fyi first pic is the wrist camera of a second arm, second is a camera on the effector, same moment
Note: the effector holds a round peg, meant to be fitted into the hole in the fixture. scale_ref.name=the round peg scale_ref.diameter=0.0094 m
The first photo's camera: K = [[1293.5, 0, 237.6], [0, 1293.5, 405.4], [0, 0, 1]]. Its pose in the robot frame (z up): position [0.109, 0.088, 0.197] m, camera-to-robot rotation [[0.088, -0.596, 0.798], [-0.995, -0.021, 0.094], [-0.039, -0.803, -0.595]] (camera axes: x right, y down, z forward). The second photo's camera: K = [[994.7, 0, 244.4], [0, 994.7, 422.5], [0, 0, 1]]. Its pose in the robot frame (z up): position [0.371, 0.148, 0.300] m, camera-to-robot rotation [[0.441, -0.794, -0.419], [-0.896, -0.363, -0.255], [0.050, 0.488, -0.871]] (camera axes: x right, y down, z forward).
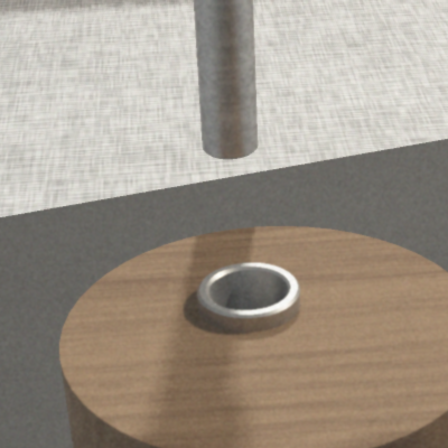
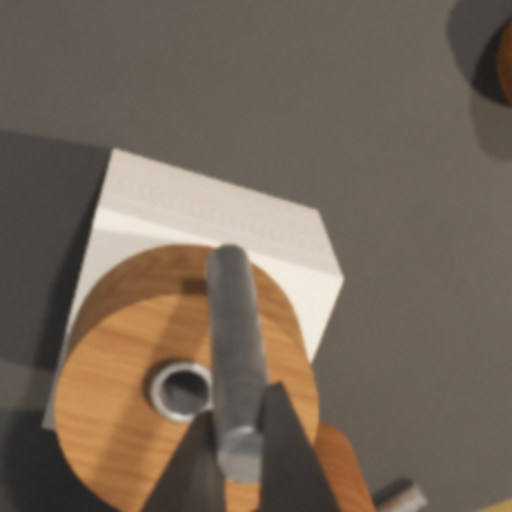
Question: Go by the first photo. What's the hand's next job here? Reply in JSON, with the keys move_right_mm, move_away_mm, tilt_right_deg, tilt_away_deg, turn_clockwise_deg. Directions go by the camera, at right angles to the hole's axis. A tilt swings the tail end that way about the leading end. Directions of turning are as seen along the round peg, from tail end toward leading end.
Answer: {"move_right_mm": 1.9, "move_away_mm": -35.1, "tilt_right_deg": 0, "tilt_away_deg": 0, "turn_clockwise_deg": 0}
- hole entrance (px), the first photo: (248, 287)
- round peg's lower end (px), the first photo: (230, 148)
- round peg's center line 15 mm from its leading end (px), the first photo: (226, 63)
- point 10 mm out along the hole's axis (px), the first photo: (245, 228)
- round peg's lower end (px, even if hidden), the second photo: (228, 264)
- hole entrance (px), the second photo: (184, 394)
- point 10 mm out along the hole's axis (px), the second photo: (184, 414)
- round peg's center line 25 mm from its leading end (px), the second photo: (233, 310)
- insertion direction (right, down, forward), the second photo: [-0.05, -0.49, 0.87]
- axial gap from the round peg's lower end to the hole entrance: 6.2 mm
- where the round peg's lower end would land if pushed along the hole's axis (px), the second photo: (227, 254)
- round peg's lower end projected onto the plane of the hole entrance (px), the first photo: (231, 181)
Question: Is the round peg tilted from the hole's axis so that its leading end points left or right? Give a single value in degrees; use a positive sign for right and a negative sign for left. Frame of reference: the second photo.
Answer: 0
